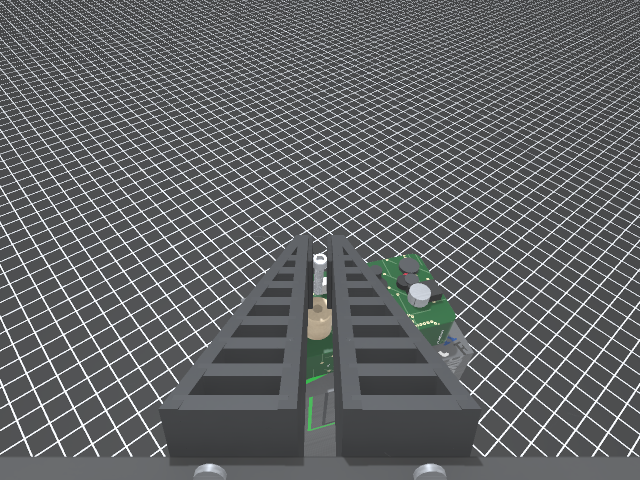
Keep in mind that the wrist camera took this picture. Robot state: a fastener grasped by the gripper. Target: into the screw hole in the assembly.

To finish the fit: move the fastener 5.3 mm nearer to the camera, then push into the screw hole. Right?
Yes. It's already straight, so go ahead.
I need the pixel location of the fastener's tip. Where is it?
[317, 291]
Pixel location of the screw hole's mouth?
[317, 308]
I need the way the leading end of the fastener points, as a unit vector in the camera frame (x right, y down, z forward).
[-0.06, 0.69, 0.73]
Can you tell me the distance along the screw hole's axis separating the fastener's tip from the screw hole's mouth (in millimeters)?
2.3
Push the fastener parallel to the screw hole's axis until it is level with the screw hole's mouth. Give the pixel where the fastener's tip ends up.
[317, 295]
